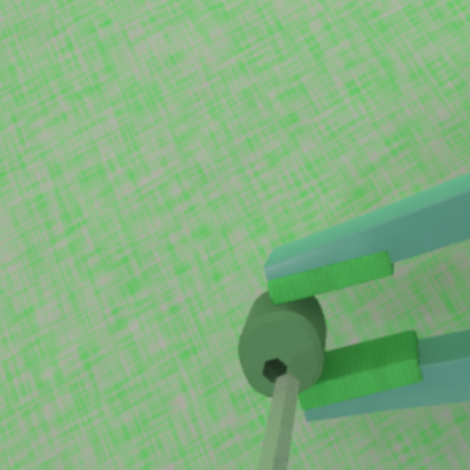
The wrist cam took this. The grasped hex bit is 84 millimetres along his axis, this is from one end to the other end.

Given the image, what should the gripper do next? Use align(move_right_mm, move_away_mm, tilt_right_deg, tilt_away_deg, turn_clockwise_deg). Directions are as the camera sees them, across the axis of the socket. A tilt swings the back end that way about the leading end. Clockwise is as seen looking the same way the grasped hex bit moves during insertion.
align(-3.5, 1.0, 0, 1, 2)
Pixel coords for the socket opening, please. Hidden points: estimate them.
(274, 370)
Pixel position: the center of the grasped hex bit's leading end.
(287, 385)
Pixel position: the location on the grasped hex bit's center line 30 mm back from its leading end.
(274, 456)
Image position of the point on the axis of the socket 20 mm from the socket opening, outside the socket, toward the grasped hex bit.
(264, 411)
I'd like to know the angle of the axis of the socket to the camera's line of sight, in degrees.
24°
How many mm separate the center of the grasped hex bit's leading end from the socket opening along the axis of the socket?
8.3 mm
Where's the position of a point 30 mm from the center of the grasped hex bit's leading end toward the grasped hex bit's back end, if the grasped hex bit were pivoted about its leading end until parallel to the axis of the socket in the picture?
(272, 457)
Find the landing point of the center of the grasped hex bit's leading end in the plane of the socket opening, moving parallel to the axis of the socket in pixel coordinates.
(290, 369)
